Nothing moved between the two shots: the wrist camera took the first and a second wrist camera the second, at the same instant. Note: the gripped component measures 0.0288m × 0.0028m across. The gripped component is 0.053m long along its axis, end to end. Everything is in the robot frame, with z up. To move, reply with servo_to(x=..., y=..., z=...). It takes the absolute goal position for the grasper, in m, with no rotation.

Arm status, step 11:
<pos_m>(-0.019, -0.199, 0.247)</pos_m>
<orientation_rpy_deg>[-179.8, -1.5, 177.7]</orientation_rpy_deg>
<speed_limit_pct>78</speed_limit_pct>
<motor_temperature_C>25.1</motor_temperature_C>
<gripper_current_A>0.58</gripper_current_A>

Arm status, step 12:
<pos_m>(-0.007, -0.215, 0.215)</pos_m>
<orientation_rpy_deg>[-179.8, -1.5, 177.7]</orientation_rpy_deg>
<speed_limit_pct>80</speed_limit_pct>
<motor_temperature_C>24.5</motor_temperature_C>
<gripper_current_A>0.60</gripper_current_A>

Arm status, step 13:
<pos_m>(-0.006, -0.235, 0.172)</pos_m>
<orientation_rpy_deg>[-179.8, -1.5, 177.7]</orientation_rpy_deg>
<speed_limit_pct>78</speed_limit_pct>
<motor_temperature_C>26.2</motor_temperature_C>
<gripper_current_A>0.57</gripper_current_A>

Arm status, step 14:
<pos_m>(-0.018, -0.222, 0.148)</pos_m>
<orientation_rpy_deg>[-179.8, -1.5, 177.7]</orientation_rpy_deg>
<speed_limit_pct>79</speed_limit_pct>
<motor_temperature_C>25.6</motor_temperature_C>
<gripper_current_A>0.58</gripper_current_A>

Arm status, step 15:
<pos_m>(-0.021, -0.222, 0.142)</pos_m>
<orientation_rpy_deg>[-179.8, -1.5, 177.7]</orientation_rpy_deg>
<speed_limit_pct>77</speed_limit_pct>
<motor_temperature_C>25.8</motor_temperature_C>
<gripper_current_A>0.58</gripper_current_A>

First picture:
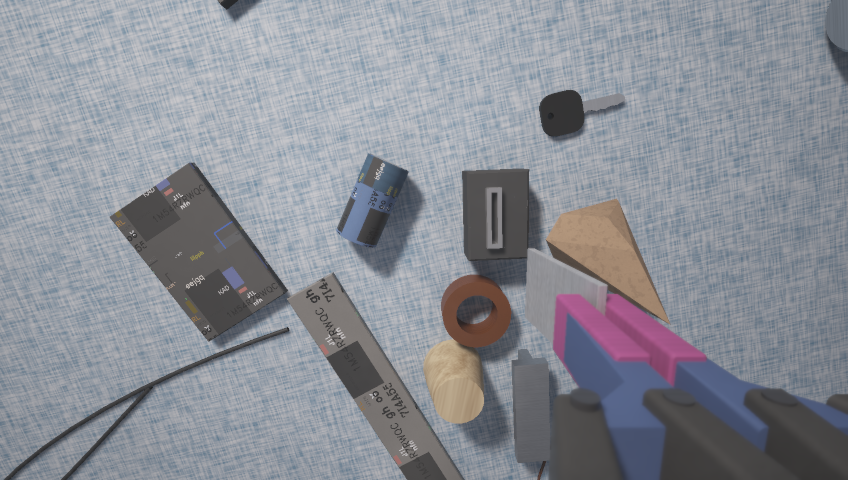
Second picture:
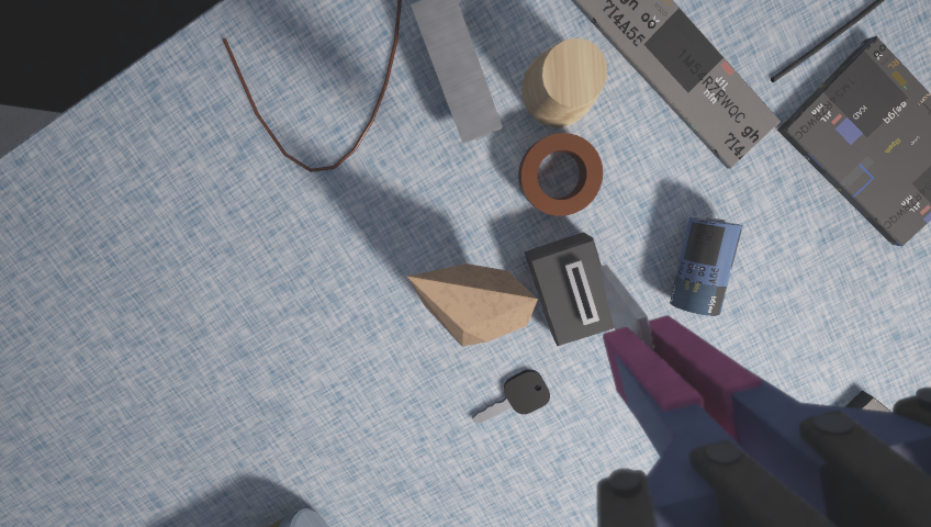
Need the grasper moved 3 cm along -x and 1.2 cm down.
servo_to(x=-0.051, y=-0.222, z=0.130)
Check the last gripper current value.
0.58 A
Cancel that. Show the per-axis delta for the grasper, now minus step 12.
(-0.014, -0.007, -0.073)
